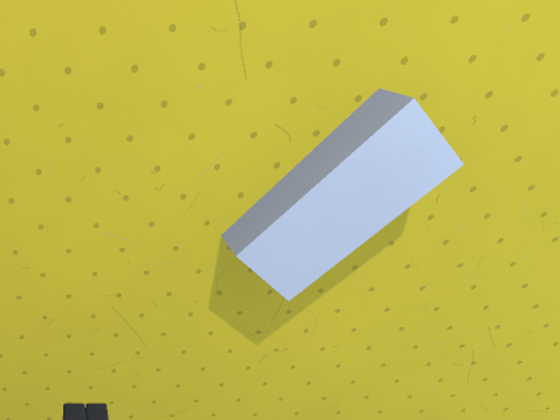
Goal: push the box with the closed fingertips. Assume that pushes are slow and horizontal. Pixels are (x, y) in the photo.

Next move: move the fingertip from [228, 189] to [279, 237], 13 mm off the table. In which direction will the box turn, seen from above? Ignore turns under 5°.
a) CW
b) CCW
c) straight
b
